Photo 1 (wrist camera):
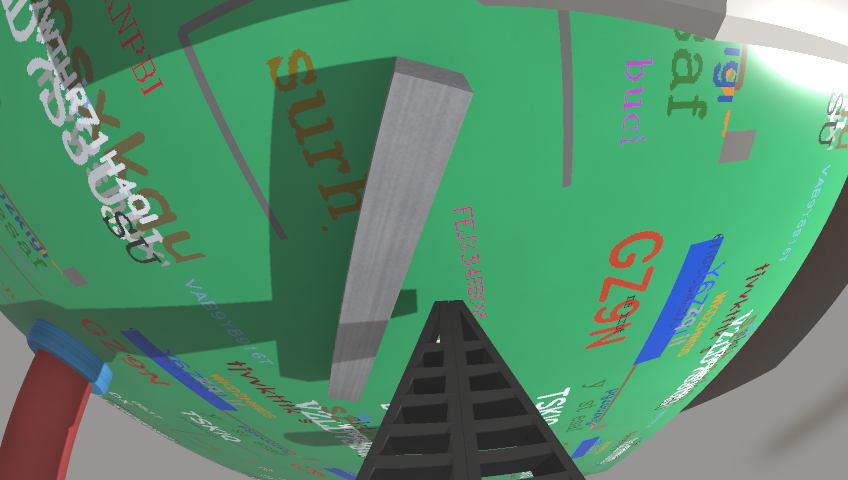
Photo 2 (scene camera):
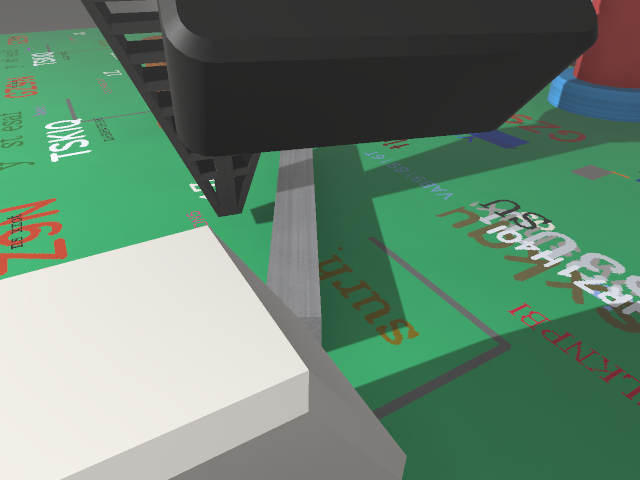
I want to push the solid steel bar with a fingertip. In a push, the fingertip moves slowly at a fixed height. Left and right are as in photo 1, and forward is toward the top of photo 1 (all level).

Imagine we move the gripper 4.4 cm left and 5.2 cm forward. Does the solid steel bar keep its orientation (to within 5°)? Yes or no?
No

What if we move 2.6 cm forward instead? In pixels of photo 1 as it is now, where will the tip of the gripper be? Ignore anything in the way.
(452, 263)
